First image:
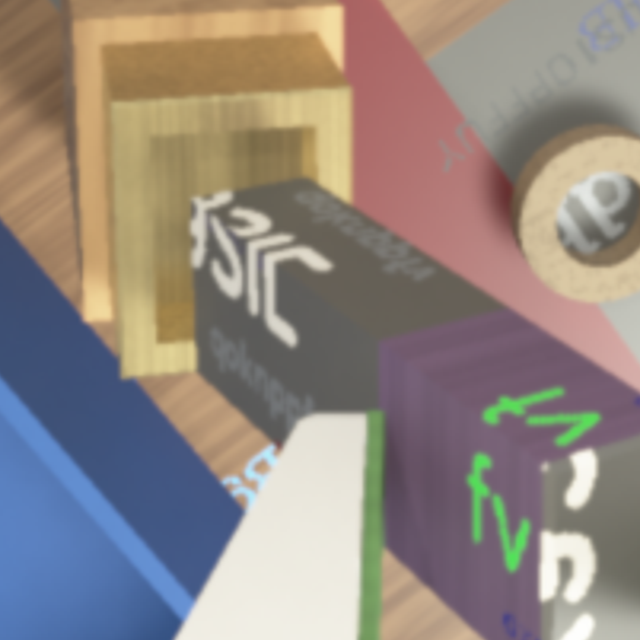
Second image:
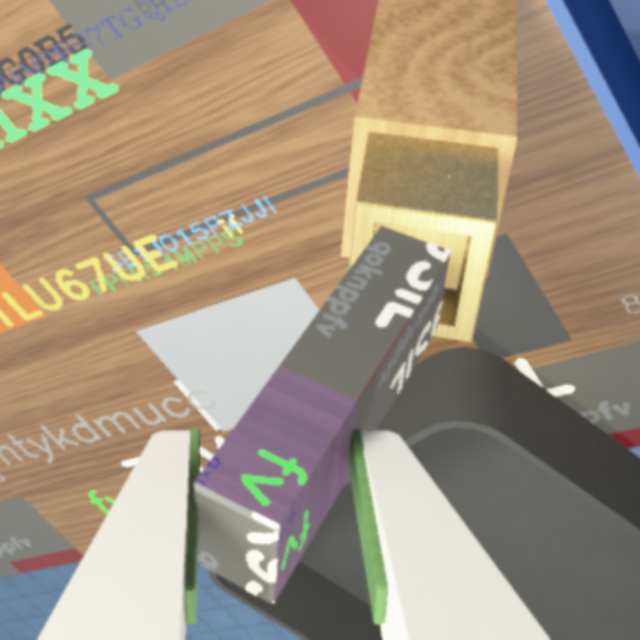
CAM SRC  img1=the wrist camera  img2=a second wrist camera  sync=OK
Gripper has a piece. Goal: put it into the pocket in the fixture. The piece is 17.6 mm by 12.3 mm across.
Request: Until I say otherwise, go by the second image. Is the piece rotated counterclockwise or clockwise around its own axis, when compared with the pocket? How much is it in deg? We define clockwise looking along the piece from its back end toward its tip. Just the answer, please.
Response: 0 degrees
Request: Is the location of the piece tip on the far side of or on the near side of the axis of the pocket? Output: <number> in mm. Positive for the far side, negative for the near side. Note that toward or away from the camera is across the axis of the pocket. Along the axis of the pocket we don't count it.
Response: -2.7
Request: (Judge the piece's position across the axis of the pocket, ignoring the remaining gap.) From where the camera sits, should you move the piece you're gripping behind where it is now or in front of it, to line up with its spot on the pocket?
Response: Behind
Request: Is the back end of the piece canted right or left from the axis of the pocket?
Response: Left
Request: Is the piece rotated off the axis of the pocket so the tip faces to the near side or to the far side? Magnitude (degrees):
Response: 1 degree to the far side
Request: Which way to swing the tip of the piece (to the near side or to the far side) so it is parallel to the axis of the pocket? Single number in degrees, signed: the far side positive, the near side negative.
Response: -1
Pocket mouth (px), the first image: (236, 235)
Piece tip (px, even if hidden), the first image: (248, 271)
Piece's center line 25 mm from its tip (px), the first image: (375, 369)
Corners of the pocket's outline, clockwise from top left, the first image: (149, 136), (317, 124), (319, 330), (155, 344)
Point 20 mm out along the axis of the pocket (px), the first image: (263, 318)
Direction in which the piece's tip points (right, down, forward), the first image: [-0.51, -0.19, 0.84]
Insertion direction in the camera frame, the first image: [-0.21, -0.21, 0.95]
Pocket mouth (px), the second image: (415, 275)
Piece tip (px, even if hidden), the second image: (411, 274)
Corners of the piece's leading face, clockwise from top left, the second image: (385, 227), (448, 249), (436, 320), (376, 297)
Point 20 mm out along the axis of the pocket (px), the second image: (406, 361)
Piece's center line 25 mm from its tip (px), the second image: (348, 371)
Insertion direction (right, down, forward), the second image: [0.21, -0.59, 0.78]
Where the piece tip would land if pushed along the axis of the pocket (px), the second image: (412, 263)
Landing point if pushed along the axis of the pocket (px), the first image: (245, 260)
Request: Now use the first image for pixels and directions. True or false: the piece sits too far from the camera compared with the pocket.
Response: True
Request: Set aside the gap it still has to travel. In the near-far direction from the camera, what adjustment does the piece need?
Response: Move it nearer the camera.
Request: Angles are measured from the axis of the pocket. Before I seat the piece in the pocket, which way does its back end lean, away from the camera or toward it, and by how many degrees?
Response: Away from the camera, by 5 degrees.
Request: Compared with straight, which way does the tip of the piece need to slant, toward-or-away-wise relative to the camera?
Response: Away from the camera
